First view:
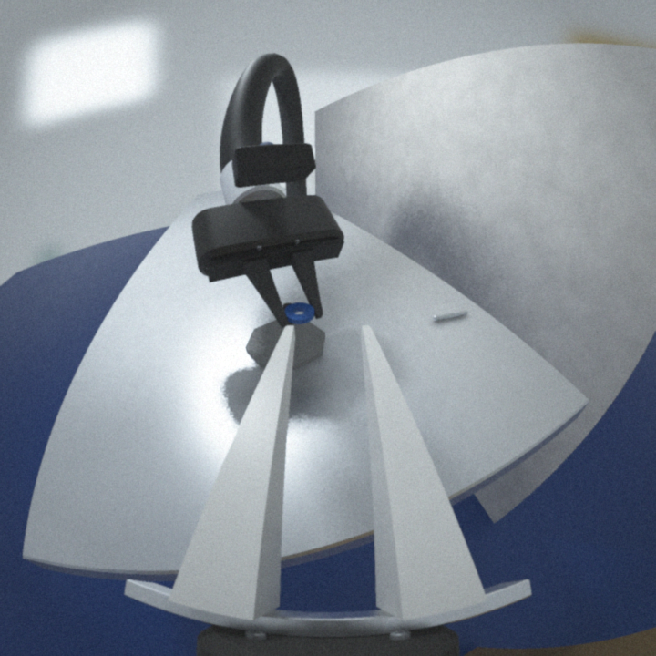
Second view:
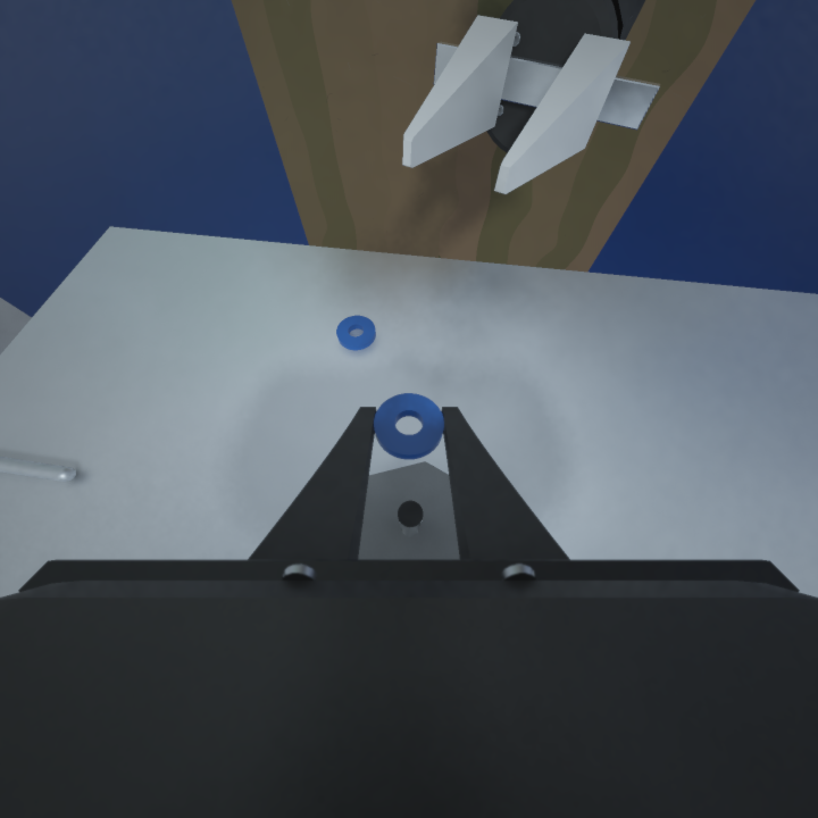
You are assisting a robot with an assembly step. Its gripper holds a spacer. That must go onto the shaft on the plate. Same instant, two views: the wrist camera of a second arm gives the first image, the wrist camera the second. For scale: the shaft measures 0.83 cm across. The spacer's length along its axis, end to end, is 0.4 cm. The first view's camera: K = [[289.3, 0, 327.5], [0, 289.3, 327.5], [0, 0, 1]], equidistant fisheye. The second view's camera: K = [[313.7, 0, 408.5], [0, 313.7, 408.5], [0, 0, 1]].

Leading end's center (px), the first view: (299, 315)
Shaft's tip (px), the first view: (287, 305)
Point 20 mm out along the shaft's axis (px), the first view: (286, 284)
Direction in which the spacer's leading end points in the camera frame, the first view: [-0.04, 0.77, 0.63]
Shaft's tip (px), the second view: (410, 513)
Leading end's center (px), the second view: (408, 428)
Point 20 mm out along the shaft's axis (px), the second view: (410, 503)
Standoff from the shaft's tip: 5 mm
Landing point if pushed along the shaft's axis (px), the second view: (408, 433)
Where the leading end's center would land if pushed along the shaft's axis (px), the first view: (299, 320)
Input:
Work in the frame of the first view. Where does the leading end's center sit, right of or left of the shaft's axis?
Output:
Right
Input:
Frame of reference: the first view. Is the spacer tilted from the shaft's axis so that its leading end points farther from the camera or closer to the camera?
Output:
Farther
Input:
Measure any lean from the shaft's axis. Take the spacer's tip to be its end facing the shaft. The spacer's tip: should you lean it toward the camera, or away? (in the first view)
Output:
toward
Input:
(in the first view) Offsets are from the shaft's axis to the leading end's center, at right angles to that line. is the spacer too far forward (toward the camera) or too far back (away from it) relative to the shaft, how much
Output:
too far forward, 26 mm
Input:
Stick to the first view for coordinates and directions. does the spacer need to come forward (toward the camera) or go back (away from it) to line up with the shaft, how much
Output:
back, 26 mm
